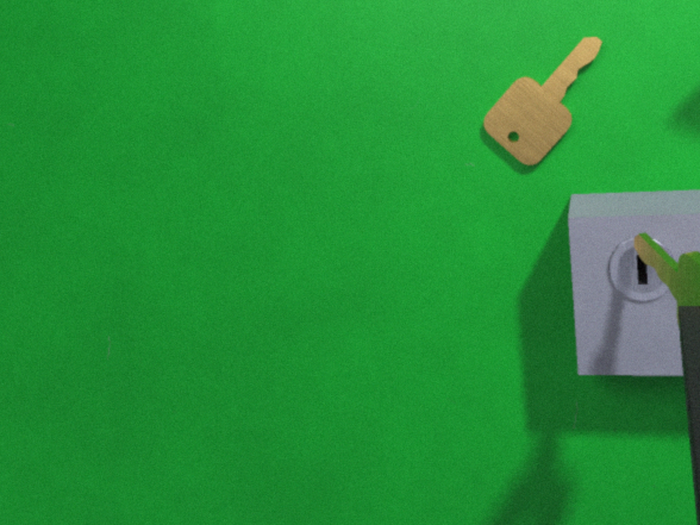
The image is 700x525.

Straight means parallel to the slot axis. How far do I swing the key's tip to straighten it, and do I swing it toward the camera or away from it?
15.7°, away from the camera
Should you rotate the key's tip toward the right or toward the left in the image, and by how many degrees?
Toward the right, 19.4°
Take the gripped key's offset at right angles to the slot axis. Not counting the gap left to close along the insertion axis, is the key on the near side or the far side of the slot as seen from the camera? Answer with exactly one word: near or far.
near
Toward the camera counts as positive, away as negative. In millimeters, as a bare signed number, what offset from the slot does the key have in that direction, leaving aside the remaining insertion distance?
10
